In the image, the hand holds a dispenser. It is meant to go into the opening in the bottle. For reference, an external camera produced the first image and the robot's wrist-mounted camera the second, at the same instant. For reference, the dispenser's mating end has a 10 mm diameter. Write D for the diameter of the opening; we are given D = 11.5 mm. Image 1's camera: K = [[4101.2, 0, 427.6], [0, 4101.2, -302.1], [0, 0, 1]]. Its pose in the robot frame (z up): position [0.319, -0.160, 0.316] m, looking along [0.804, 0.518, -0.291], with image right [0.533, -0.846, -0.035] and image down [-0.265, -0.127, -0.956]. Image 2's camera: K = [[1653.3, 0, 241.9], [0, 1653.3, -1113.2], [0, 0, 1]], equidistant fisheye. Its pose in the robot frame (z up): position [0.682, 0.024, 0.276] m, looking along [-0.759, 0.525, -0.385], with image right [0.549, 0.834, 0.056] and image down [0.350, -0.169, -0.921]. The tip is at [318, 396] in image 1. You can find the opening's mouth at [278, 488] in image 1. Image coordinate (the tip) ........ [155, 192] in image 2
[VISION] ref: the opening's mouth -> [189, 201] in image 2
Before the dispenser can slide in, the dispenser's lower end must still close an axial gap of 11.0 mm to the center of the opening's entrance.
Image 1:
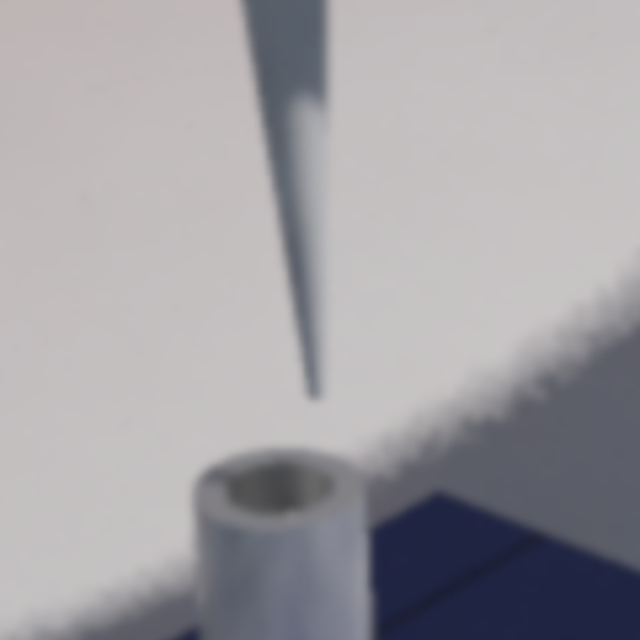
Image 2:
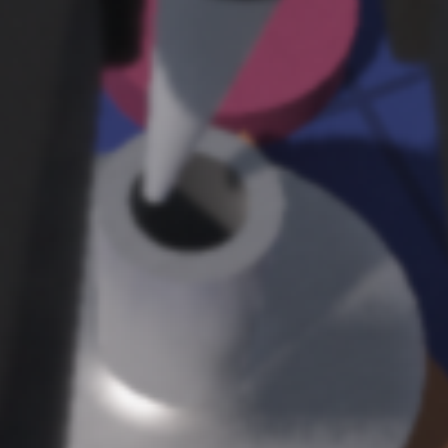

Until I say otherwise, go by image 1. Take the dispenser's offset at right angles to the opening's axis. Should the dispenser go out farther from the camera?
Yes
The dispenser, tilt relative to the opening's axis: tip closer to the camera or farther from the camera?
Closer
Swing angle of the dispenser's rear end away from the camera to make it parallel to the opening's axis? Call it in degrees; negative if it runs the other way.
-5
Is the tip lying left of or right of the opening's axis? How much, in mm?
5 mm right
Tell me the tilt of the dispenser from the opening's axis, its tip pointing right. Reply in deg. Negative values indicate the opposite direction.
2
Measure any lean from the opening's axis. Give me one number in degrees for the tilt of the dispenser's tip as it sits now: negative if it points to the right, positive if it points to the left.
-2°
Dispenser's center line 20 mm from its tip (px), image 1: [302, 211]
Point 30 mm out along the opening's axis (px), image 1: [265, 221]
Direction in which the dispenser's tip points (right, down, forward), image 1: [0.07, 0.97, 0.21]
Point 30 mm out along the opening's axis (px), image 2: [201, 76]
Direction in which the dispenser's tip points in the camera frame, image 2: [-0.14, 0.91, 0.38]
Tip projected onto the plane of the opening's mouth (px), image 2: [153, 232]
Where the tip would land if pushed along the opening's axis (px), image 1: [322, 493]
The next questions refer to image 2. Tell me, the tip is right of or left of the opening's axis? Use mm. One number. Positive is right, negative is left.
-3
